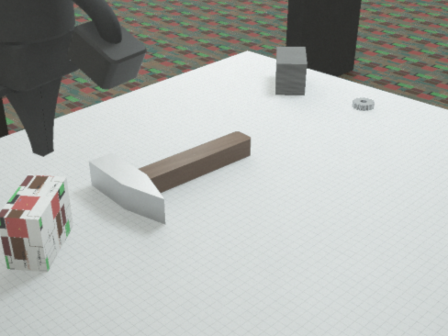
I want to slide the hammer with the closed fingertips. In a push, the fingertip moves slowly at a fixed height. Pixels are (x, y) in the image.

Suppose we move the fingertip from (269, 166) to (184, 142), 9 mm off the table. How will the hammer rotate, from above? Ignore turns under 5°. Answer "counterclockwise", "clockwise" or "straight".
counterclockwise
